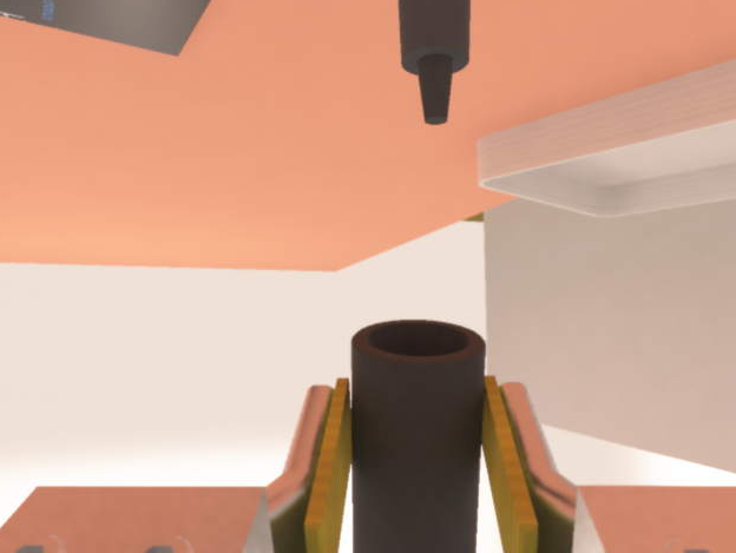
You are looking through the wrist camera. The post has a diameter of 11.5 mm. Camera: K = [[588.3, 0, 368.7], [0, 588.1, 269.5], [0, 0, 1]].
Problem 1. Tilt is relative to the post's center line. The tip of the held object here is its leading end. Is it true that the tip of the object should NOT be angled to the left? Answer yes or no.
no

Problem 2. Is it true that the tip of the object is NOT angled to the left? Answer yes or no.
yes

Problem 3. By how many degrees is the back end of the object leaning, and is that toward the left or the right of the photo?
2°, toward the left.

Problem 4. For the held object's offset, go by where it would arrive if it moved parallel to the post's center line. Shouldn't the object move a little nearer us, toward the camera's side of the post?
No

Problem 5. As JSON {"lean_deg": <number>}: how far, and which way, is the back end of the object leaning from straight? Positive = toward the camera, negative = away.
{"lean_deg": -18}

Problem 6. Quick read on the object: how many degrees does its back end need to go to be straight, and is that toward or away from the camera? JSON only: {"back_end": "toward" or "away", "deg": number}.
{"back_end": "toward", "deg": 18}

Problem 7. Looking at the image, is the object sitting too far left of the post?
Yes
